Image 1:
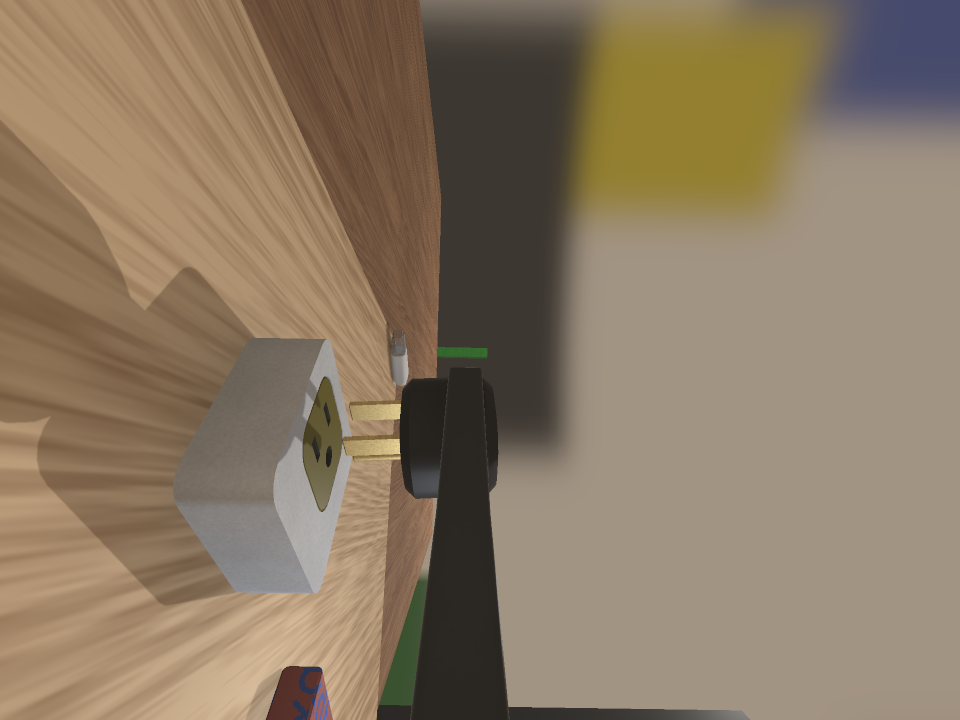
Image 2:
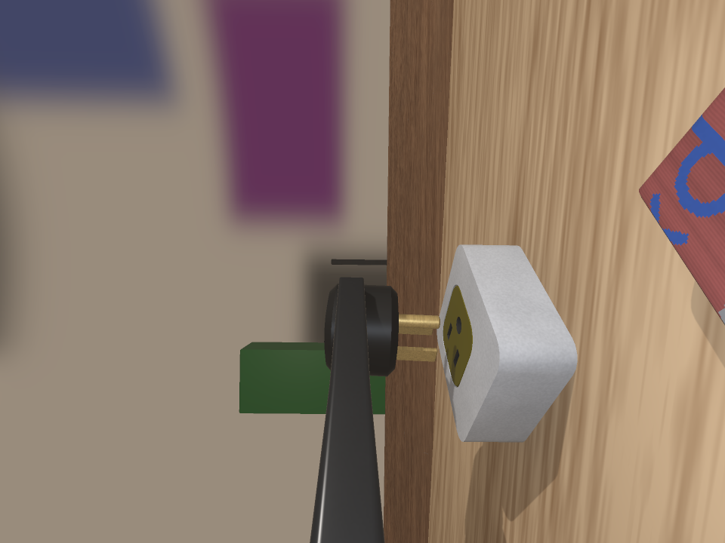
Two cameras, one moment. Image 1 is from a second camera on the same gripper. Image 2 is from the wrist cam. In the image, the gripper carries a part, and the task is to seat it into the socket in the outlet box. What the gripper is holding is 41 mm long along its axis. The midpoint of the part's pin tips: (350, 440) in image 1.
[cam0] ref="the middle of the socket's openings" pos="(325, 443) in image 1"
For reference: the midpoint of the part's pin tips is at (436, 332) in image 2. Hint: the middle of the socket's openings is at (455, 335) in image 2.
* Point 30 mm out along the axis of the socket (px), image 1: (432, 445)
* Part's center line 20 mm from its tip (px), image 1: (421, 437)
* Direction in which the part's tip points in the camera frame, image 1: [-1.00, 0.03, -0.04]
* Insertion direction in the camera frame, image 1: [-1.00, -0.02, -0.01]
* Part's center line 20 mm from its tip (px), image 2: (383, 330)
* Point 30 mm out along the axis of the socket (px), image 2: (374, 334)
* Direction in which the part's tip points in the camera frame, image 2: [1.00, 0.04, -0.04]
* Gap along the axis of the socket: 6.8 mm
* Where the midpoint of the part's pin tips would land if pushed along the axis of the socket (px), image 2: (454, 333)
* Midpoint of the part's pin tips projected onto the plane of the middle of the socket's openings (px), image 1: (326, 440)

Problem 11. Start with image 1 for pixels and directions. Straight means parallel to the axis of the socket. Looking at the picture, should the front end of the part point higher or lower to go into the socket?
higher

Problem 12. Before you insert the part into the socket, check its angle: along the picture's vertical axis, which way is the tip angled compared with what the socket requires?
Down

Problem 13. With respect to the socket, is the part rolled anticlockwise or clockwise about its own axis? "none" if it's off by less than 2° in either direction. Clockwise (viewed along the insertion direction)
none

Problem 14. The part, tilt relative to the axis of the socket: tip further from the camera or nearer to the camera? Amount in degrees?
1° nearer
